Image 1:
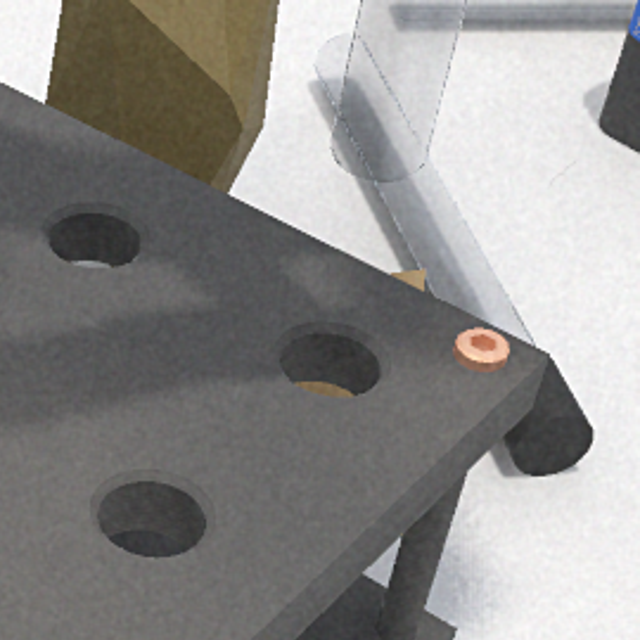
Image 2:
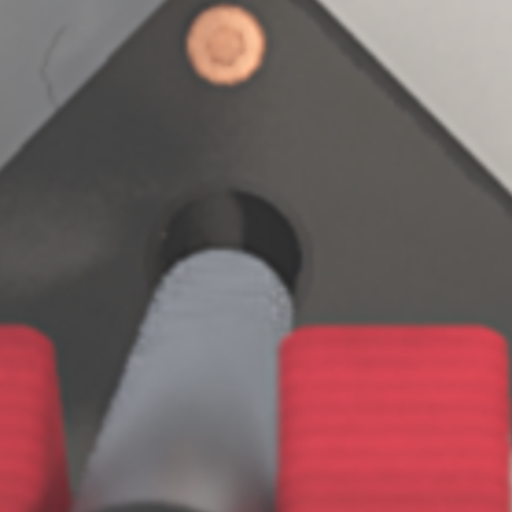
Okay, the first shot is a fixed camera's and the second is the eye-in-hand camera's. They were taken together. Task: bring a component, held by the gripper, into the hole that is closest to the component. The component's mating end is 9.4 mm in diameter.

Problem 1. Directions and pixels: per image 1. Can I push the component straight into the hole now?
Yes. It's lined up and straight, so slide it straight in.
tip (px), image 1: (376, 157)
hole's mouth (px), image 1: (331, 358)
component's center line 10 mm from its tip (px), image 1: (397, 68)
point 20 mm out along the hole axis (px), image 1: (367, 206)
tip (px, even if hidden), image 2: (222, 319)
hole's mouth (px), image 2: (229, 263)
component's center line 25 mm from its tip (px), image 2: (208, 381)
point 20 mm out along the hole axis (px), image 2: (220, 301)
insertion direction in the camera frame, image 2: [0.00, -0.15, 0.99]
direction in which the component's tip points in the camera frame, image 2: [0.00, -0.15, 0.99]
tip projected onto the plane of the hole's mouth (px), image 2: (233, 268)
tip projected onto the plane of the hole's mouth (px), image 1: (329, 360)
